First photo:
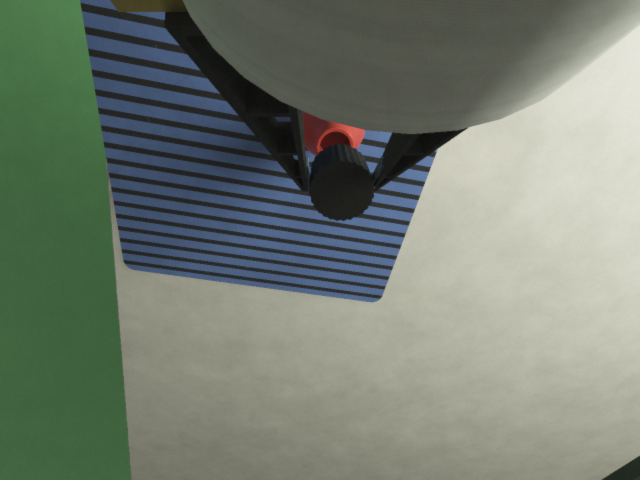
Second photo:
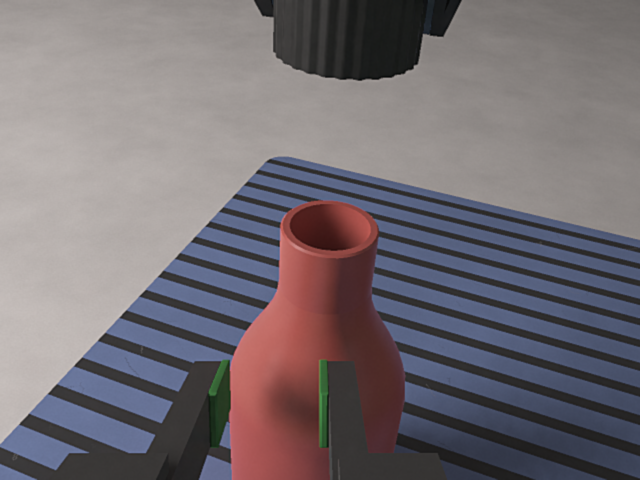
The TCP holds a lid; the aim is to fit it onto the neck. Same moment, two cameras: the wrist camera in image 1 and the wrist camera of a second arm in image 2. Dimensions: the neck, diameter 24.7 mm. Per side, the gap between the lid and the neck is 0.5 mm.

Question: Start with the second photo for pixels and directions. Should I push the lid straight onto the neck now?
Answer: Yes. It's lined up and straight, so slide it straight on.
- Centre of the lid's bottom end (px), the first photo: (338, 172)
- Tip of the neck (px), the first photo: (335, 147)
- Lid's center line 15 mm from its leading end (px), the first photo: (340, 182)
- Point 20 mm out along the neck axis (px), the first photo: (337, 157)
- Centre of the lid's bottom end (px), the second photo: (346, 52)
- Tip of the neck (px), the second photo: (330, 226)
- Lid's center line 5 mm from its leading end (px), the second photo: (348, 27)
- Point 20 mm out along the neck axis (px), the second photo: (336, 155)
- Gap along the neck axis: 44 mm
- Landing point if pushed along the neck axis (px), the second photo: (331, 225)
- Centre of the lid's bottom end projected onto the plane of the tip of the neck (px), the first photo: (334, 147)
